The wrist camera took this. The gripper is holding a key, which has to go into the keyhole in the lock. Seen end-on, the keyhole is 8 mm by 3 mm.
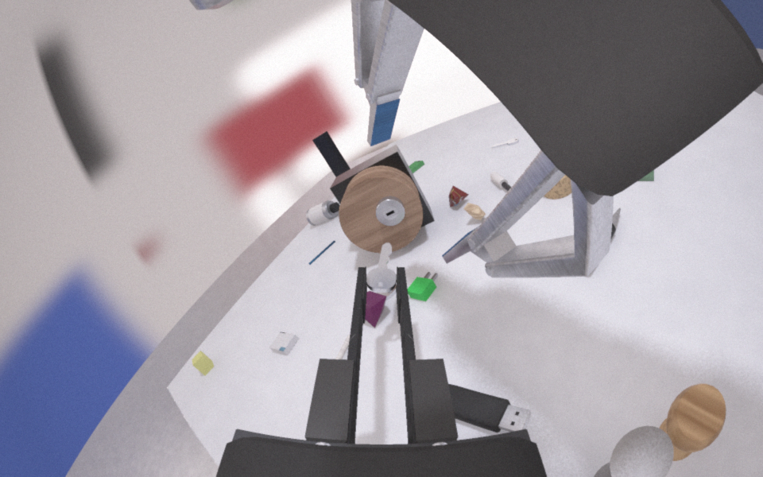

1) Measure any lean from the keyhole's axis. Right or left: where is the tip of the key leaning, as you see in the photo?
right
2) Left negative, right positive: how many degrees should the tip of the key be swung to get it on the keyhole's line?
-6°
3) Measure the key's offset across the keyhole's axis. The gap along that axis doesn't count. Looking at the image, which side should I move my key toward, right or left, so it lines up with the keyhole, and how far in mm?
Right, 1.7 mm
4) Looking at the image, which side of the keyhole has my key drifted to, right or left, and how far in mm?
Left, 1.7 mm
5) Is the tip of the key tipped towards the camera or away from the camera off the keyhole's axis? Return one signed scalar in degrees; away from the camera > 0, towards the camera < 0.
-9
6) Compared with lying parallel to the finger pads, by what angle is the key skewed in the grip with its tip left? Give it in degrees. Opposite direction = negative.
-7
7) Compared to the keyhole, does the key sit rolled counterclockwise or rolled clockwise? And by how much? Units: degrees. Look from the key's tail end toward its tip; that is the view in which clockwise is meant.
Can't tell exactly from this view: probably between 36° clockwise and 4° clockwise. I'd look again from closer, or from another side.
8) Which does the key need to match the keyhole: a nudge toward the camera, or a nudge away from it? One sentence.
It needs a nudge away from the camera.
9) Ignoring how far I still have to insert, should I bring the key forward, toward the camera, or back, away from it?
I should bring it back.
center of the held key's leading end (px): (387, 244)
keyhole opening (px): (390, 213)
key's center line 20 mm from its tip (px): (384, 262)
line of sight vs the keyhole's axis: 24°
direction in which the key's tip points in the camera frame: [0.13, -0.61, 0.78]
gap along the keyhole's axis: 59.4 mm
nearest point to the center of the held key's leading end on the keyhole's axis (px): (390, 246)
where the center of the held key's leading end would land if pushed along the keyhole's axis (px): (388, 211)
